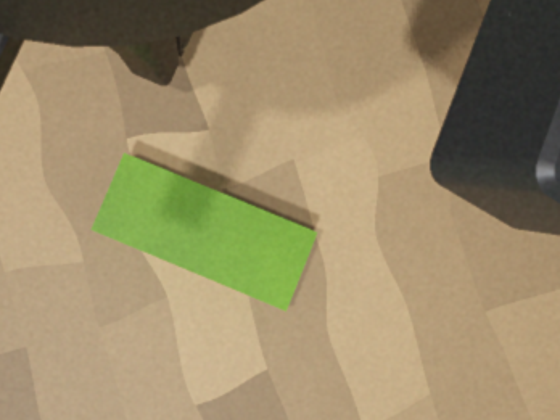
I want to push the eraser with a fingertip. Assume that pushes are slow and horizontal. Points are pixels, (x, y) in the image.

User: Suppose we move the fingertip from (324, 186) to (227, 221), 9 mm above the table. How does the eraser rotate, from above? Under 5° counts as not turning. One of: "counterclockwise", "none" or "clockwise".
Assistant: clockwise
